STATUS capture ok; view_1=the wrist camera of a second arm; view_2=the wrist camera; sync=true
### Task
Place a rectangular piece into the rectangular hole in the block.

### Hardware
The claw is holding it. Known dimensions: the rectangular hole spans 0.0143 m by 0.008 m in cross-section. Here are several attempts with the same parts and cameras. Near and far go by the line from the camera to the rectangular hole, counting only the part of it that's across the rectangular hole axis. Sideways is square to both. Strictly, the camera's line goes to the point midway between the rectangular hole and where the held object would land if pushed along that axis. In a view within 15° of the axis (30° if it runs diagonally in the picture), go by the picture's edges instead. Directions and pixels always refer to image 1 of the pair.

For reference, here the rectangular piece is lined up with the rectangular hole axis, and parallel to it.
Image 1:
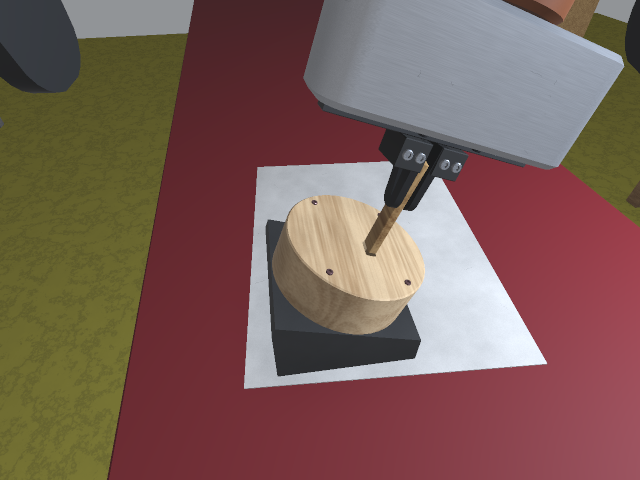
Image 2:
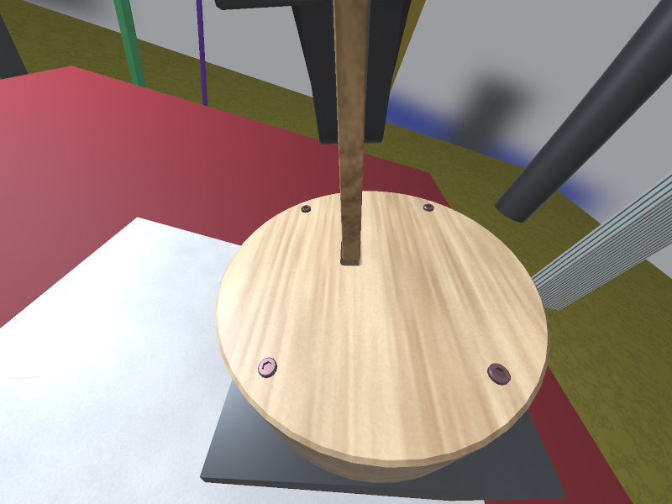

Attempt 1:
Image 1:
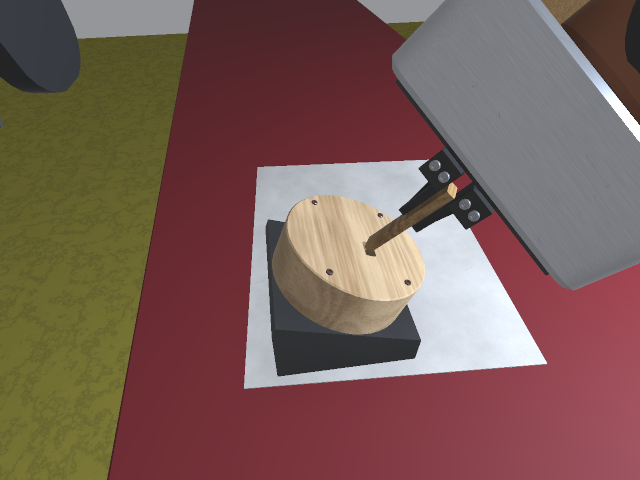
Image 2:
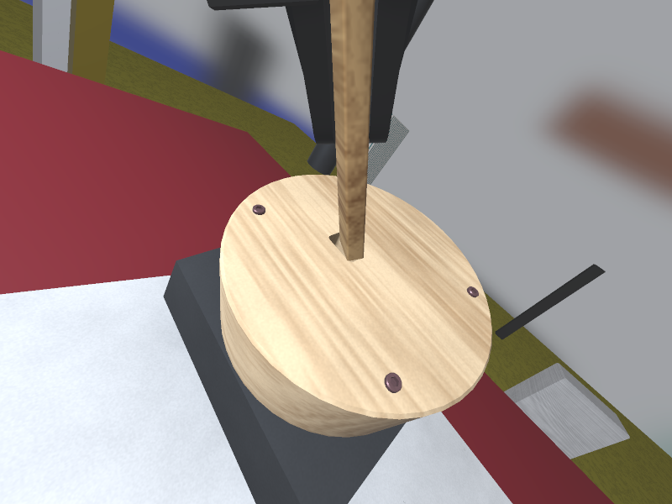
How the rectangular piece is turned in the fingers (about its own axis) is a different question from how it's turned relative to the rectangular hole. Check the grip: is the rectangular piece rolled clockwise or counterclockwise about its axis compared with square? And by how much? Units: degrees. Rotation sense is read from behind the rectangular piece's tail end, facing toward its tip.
Counterclockwise, 15°

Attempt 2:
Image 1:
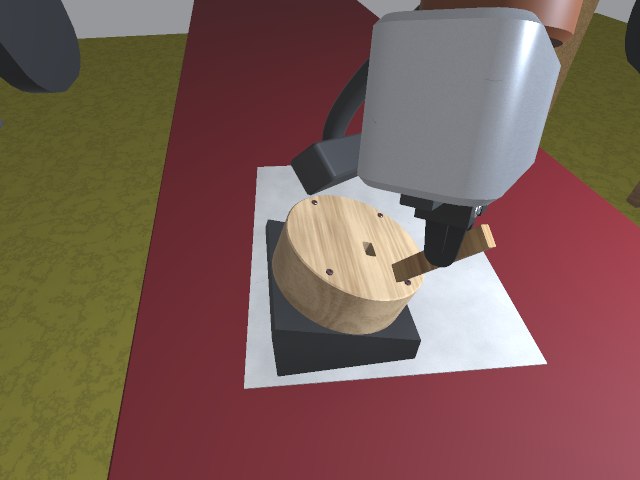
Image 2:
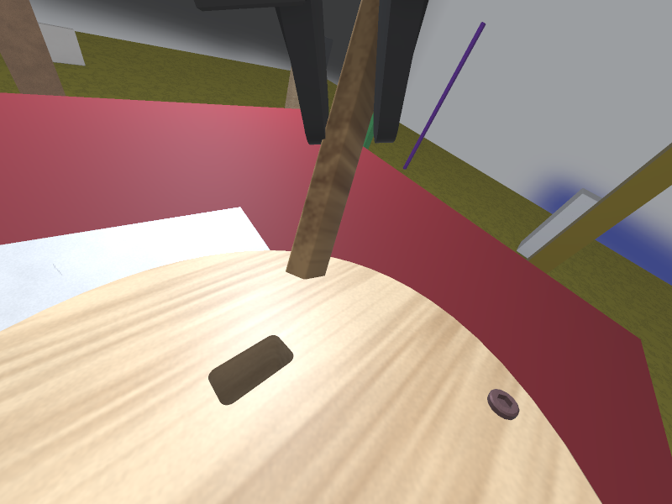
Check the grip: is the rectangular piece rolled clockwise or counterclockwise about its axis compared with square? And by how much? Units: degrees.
Clockwise, 20°

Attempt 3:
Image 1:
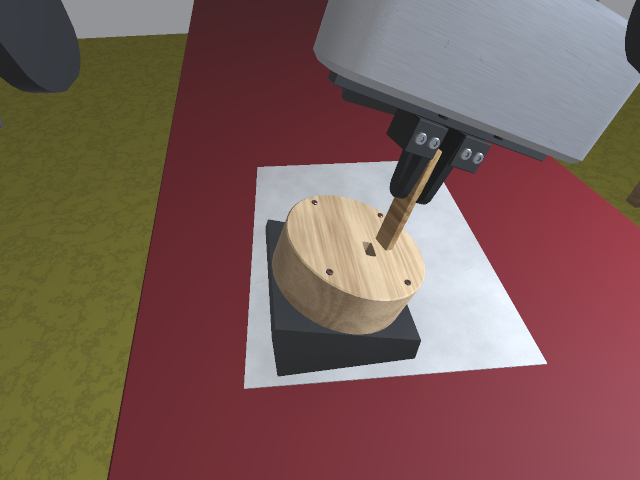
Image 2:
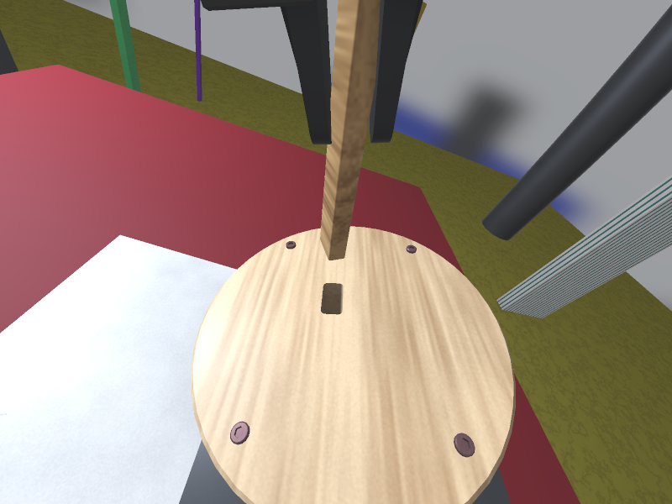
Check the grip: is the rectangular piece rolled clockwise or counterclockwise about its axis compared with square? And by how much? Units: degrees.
Counterclockwise, 20°
